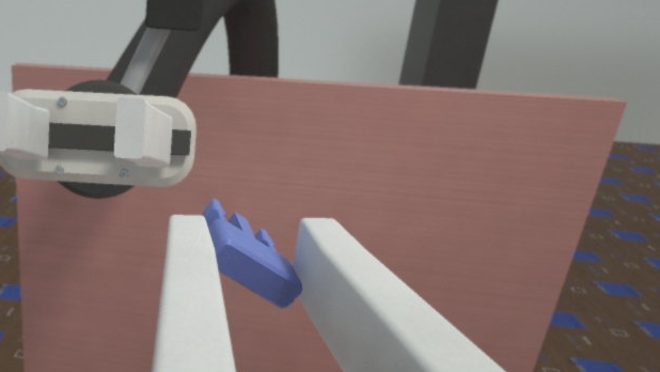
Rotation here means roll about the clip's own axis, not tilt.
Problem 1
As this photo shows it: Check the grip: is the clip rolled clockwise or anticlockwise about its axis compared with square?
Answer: Clockwise

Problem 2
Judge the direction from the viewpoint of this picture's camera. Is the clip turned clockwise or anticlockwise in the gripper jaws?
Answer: Clockwise
